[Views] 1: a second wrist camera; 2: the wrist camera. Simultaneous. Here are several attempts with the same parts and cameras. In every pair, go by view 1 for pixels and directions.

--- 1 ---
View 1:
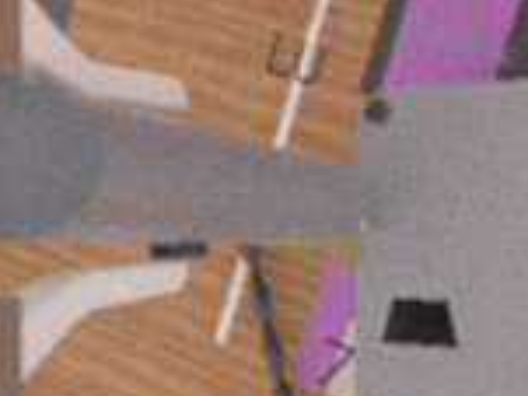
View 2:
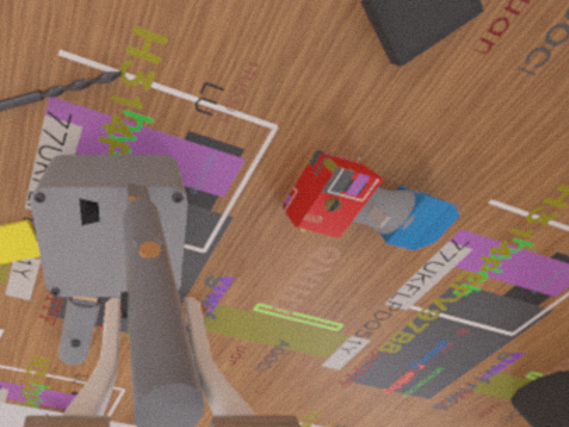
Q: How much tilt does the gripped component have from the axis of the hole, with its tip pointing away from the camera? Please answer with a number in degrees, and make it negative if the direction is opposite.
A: 1
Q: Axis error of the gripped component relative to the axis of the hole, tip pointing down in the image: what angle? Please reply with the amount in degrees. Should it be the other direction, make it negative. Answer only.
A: 4
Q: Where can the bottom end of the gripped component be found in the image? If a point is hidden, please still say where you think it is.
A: [356, 206]

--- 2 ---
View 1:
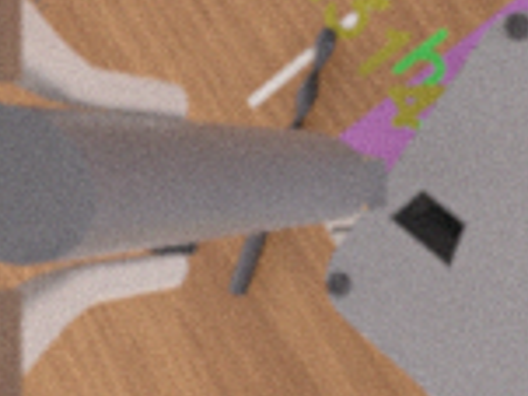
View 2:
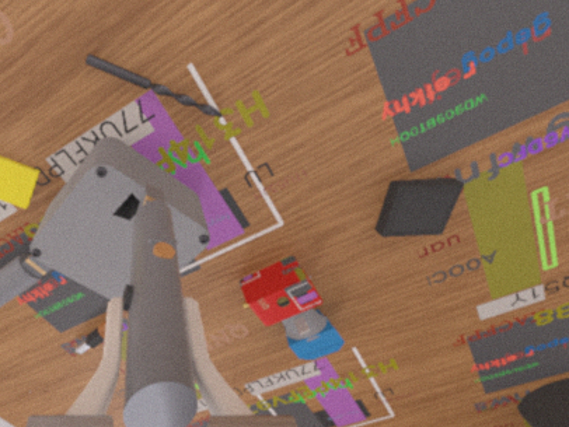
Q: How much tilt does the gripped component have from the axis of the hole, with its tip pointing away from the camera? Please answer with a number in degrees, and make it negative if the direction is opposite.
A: 0
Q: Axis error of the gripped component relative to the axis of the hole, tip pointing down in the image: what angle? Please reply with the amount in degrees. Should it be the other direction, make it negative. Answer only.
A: 0
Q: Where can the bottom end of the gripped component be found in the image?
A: [362, 174]

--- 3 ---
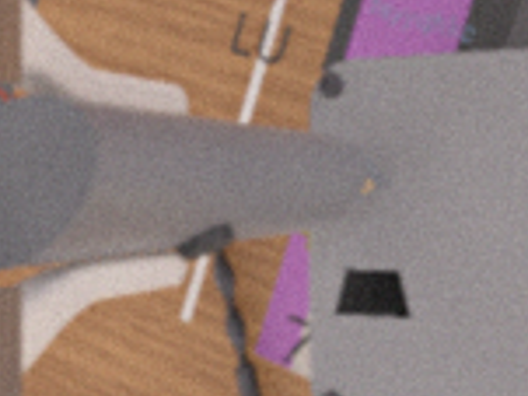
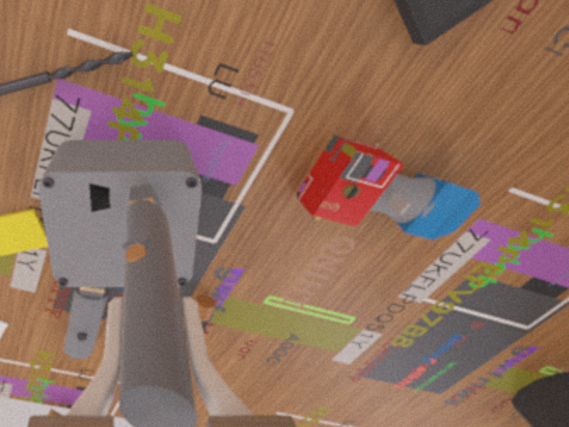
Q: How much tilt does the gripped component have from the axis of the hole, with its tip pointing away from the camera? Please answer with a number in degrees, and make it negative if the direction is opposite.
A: 0
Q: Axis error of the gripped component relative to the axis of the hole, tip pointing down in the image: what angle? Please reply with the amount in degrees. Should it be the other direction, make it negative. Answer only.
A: 0
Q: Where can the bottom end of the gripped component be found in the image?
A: [356, 184]

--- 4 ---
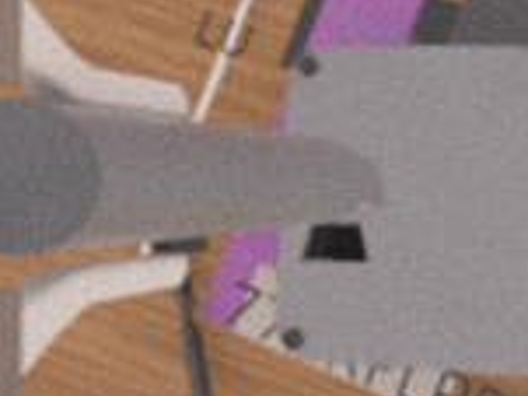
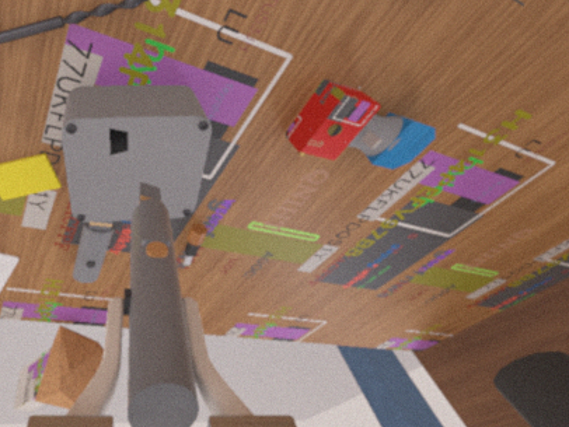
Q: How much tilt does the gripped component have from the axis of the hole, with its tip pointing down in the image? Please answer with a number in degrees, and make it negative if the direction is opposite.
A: -5
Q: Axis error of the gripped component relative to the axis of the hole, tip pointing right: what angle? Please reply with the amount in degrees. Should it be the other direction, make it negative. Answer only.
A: 11
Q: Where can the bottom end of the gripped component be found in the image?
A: [358, 180]

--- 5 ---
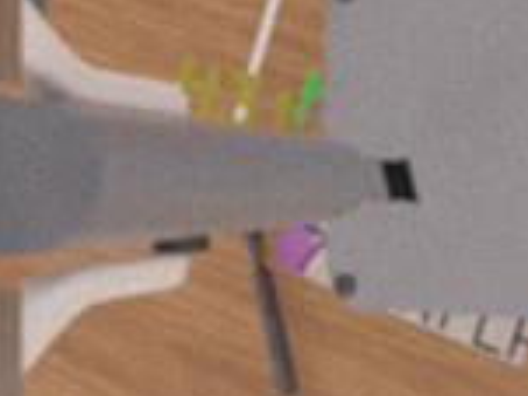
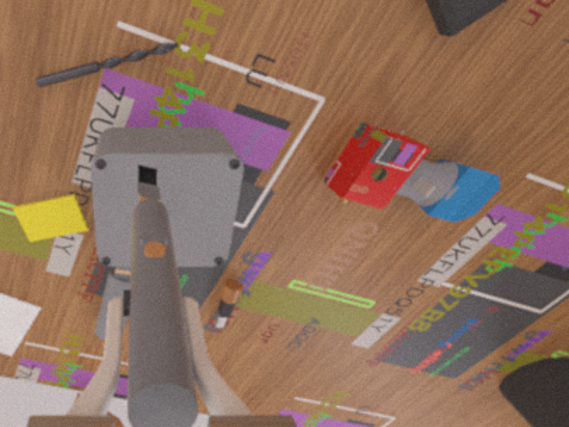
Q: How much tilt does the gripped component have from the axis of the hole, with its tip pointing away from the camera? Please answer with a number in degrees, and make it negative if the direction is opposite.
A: 0
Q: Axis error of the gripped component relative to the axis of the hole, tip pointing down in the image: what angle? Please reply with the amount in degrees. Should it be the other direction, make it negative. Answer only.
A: 0
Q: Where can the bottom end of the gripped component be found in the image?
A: [358, 180]

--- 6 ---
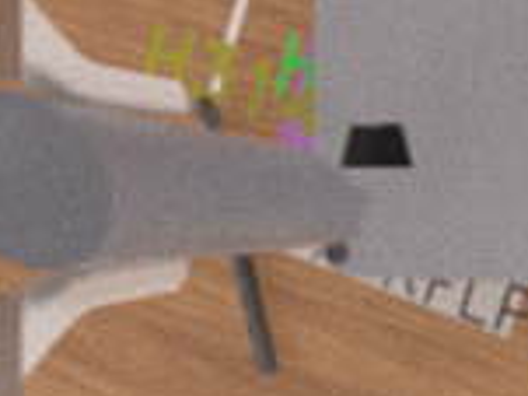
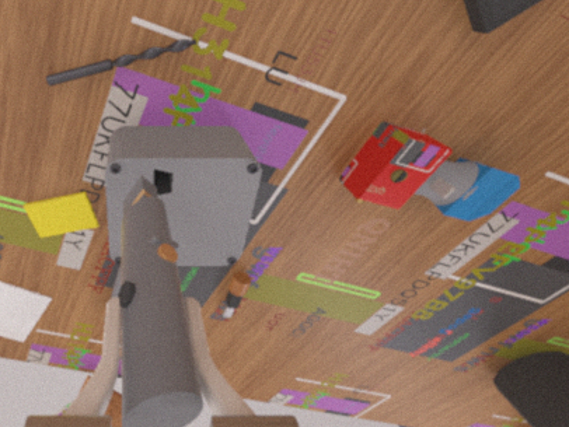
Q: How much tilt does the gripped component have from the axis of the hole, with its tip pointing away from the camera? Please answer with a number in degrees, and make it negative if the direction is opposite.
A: -1
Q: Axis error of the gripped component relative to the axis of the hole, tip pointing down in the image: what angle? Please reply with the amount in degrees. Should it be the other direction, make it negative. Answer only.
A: 2
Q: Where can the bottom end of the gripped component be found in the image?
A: [343, 198]
